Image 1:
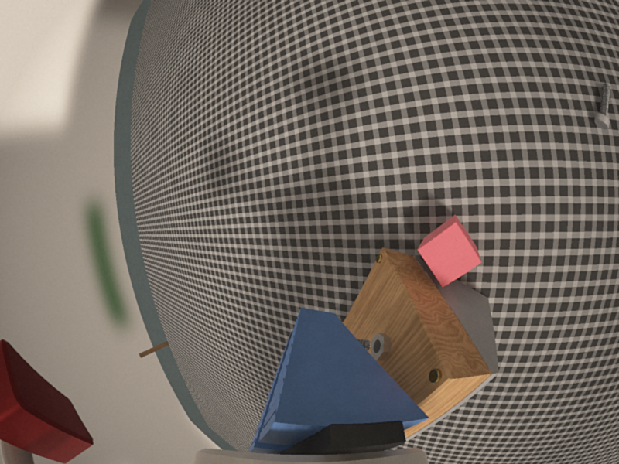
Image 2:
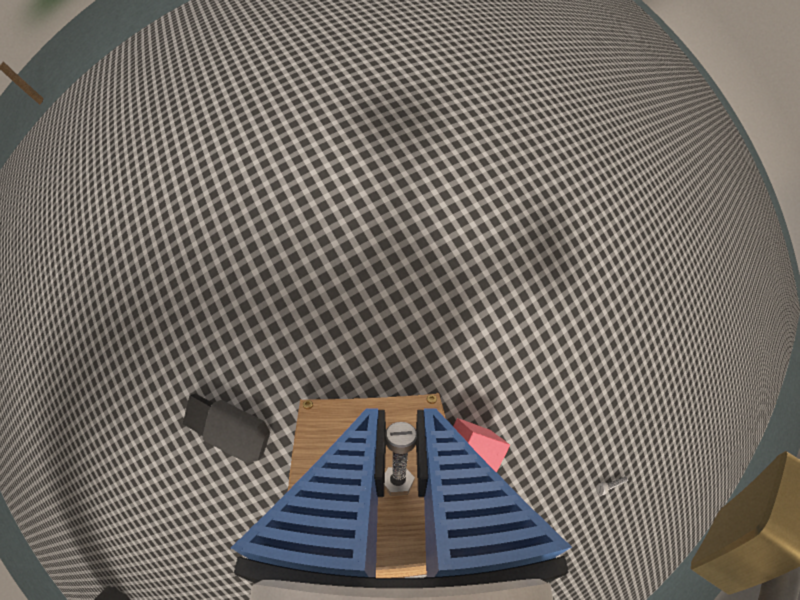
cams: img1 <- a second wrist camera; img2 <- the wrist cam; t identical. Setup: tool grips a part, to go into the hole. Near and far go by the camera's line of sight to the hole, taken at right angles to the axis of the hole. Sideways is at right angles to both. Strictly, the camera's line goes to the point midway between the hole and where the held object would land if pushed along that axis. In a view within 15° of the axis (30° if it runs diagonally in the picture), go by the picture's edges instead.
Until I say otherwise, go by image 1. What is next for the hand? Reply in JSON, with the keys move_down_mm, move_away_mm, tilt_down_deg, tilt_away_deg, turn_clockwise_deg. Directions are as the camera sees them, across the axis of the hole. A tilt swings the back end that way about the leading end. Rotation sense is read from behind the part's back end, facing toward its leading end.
{"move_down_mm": -0.1, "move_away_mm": 0.5, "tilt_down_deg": 0, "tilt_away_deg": 0, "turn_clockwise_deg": 0}
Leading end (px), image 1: (367, 345)
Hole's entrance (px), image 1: (376, 346)
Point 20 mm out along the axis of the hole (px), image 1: (340, 342)
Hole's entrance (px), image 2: (397, 479)
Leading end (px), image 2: (399, 474)
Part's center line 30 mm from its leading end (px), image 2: (401, 436)
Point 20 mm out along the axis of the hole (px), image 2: (398, 457)
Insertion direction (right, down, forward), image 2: [-0.03, 0.86, 0.51]
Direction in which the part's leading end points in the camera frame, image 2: [-0.03, 0.86, 0.51]
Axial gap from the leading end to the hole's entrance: 5 mm
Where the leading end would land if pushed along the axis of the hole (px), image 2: (398, 479)
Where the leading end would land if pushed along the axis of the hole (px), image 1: (377, 346)
